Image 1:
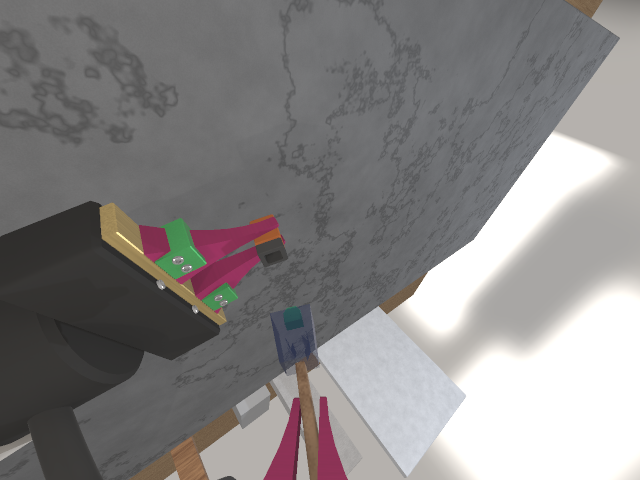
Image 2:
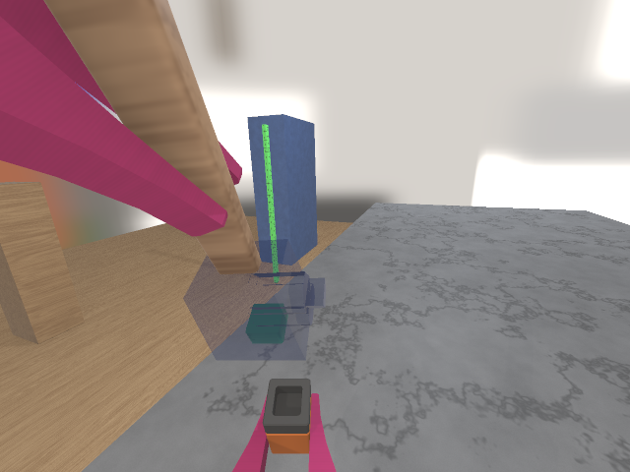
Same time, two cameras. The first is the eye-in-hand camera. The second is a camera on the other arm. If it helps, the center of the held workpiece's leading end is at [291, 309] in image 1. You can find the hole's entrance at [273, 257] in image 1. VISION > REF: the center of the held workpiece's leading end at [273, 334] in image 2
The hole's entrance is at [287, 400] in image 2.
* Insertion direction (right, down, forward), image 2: [0.00, 0.82, 0.57]
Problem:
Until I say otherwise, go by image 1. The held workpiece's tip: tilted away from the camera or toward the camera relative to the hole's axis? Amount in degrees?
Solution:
7° away
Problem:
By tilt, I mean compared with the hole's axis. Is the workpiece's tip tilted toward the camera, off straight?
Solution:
No.
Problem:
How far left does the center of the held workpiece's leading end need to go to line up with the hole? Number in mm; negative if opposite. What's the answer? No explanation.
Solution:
1.2
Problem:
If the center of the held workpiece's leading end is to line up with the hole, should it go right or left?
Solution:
Left
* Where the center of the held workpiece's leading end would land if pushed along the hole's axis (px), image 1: [275, 255]
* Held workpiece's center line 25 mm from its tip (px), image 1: [299, 359]
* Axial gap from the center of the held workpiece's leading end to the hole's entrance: 34.6 mm
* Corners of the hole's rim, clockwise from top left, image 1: [263, 255], [279, 250], [283, 258], [268, 264]
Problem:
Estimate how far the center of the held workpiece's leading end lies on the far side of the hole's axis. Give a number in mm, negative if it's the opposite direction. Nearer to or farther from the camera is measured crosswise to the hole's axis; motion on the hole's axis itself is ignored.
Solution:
-1.5
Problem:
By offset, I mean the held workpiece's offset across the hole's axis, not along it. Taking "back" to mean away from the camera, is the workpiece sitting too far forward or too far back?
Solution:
too far forward
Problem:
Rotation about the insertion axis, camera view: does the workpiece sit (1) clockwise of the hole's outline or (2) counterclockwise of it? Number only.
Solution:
1
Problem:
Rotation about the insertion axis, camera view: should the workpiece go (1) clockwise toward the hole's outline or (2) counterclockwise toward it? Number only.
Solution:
2
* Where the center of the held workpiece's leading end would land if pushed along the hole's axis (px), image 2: [284, 395]
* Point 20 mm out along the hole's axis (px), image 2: [282, 368]
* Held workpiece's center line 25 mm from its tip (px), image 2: [244, 274]
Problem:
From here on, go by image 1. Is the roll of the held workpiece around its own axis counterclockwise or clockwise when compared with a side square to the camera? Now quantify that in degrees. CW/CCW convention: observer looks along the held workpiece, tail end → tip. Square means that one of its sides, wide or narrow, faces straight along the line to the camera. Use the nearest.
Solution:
Hard to tell from this view: somewhere between 5° clockwise and 22° counterclockwise. I'd look again from closer, or from another side.
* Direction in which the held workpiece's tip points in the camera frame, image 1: [-0.23, -0.71, 0.67]
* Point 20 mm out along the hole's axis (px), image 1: [282, 286]
